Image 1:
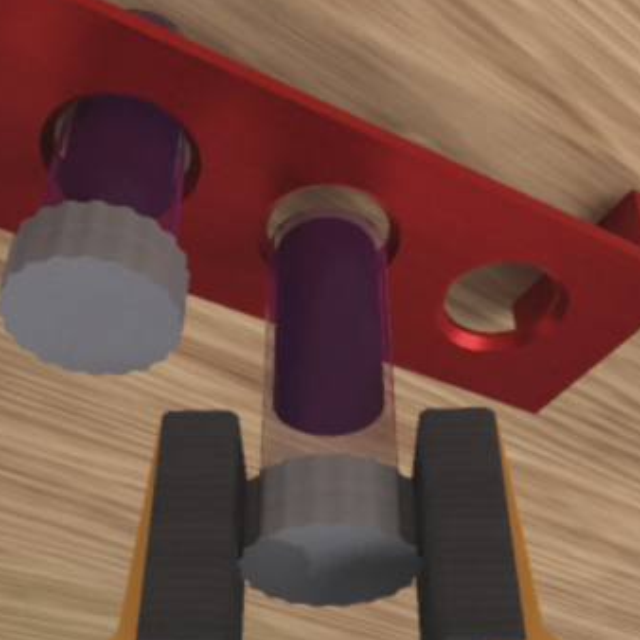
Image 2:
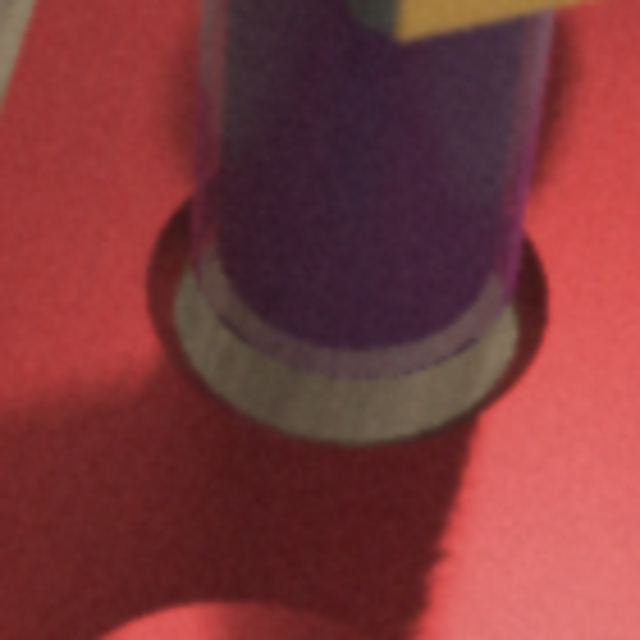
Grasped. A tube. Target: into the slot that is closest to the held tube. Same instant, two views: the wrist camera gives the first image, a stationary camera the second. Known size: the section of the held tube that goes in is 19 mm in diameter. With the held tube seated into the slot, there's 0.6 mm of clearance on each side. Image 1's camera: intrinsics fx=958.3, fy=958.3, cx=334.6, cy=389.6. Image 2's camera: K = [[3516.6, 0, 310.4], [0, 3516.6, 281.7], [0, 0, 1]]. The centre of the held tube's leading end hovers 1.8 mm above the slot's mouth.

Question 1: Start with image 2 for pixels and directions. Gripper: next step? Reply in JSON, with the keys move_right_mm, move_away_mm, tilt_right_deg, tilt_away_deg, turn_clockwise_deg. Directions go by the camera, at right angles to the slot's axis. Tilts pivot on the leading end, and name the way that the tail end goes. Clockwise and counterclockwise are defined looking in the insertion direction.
{"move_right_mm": -0.1, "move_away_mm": -0.3, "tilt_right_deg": 0, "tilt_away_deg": 0, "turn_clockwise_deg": 0}
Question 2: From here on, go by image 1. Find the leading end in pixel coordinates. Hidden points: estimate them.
(327, 246)
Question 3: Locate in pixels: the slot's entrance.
(328, 240)
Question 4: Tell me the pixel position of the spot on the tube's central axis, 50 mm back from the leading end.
(329, 514)
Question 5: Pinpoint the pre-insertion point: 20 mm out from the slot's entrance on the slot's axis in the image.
(329, 332)
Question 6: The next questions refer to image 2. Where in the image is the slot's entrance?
(348, 290)
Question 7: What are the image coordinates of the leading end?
(353, 265)
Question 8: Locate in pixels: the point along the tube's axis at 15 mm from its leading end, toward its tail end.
(370, 83)
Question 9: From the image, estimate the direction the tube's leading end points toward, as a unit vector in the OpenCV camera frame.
[-0.05, 0.67, 0.74]
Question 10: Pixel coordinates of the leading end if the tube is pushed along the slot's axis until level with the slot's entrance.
(351, 286)
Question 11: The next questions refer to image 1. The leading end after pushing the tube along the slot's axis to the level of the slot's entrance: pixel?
(327, 239)
